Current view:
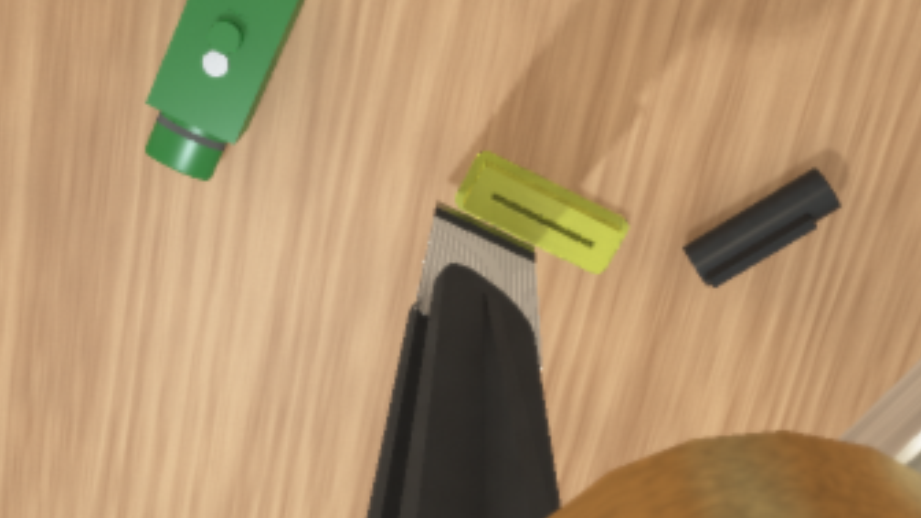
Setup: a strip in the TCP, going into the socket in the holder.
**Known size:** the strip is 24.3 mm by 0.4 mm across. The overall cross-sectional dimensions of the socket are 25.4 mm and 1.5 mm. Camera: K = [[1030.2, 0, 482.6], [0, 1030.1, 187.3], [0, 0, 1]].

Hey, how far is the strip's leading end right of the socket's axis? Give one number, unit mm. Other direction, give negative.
-12.8
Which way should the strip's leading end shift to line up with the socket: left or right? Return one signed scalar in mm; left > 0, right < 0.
-12.8
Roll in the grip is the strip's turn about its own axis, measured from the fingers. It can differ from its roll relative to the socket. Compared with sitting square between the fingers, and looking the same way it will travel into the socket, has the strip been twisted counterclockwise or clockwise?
counterclockwise
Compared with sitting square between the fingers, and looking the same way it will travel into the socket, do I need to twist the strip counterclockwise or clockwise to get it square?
clockwise
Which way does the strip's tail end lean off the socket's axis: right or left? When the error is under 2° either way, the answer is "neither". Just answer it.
neither
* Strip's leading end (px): (485, 224)
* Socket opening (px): (543, 221)
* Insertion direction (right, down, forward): [0.01, -0.30, 0.95]
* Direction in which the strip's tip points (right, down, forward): [0.02, -0.30, 0.95]
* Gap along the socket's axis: 0.3 mm
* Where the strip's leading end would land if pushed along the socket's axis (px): (485, 224)
